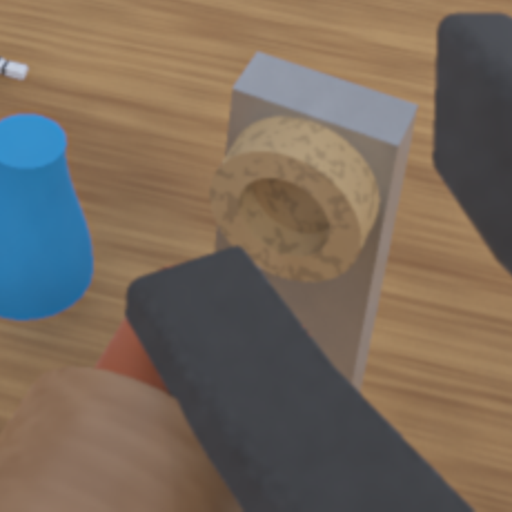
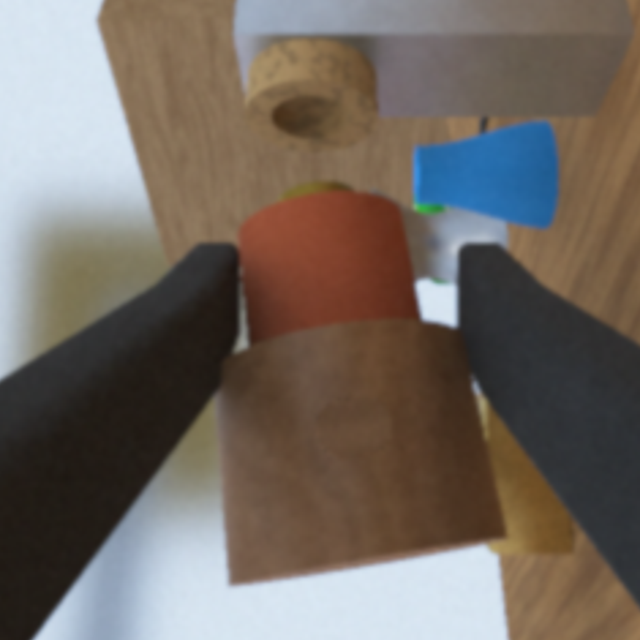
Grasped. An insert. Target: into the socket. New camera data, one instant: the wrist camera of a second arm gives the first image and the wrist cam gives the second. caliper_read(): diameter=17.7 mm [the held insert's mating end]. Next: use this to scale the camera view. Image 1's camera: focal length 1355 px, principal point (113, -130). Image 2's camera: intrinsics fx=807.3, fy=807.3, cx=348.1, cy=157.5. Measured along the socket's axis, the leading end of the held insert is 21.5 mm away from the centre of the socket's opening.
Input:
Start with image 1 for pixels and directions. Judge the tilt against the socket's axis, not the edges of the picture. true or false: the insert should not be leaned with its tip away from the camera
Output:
false
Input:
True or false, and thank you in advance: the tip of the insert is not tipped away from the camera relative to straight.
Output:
True
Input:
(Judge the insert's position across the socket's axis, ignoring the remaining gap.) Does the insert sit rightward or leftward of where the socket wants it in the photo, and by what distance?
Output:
Rightward, 2 mm
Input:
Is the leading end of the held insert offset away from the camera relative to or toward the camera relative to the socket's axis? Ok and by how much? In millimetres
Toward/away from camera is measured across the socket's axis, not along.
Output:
away, 1 mm
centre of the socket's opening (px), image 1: (283, 217)
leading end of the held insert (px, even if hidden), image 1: (248, 305)
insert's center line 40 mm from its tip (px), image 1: (142, 504)
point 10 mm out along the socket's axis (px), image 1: (264, 252)
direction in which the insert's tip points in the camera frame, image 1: [0.48, -0.55, 0.68]
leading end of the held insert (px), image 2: (316, 199)
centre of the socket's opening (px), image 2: (311, 118)
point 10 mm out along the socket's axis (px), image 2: (310, 156)
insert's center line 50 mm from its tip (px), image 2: (352, 445)
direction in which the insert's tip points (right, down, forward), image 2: [-0.15, -0.87, 0.47]
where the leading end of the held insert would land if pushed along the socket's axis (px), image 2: (318, 114)
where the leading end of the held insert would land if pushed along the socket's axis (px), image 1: (291, 226)
